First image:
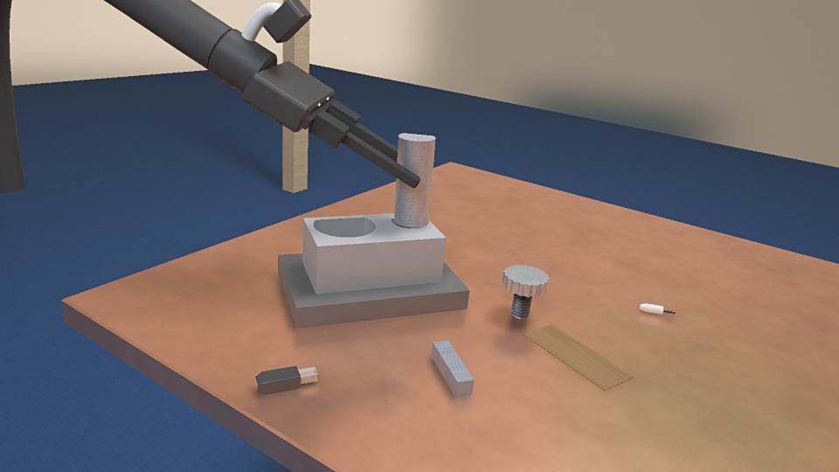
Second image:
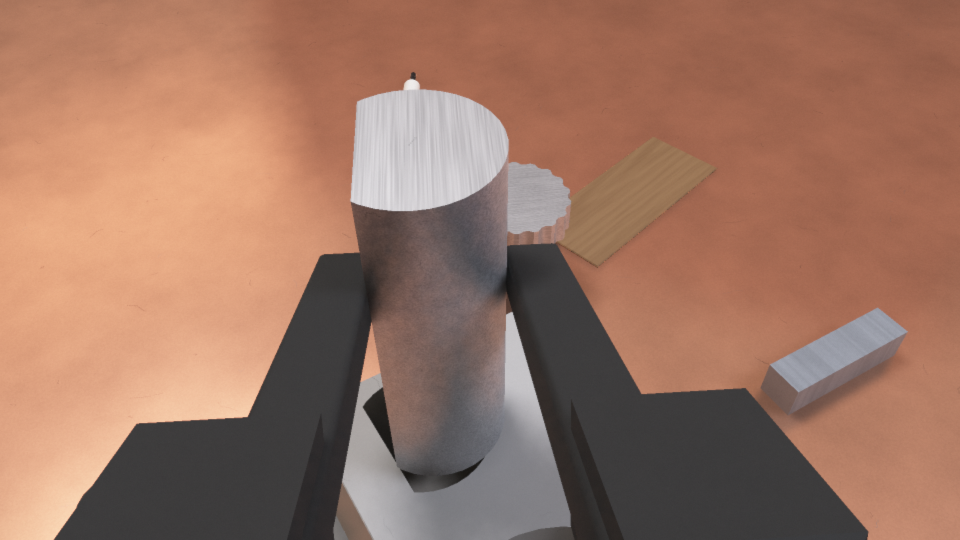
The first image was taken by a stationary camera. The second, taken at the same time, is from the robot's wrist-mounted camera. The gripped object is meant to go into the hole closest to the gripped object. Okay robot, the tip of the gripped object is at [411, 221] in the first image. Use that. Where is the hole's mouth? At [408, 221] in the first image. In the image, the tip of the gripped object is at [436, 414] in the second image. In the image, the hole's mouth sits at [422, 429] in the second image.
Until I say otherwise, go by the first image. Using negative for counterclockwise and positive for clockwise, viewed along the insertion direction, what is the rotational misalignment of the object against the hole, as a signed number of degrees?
+27°

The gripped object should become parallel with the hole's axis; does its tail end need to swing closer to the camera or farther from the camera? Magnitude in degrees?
1° closer

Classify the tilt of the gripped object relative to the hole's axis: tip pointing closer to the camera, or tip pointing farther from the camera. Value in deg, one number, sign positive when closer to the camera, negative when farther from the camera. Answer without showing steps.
1

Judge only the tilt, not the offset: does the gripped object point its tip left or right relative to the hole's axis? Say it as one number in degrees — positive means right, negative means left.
1

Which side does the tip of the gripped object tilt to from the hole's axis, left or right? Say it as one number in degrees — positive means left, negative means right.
-1

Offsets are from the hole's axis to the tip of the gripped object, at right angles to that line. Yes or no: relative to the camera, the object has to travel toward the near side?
No

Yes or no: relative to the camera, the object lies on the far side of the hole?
No
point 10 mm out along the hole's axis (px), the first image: [409, 213]
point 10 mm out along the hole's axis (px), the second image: [420, 409]
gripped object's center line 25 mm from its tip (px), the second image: [430, 360]
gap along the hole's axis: 2 mm
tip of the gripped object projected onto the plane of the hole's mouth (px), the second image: [436, 419]
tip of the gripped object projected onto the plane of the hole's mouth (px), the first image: [411, 223]

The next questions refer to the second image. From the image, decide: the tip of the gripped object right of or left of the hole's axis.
right

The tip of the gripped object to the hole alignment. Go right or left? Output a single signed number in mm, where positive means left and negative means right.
4
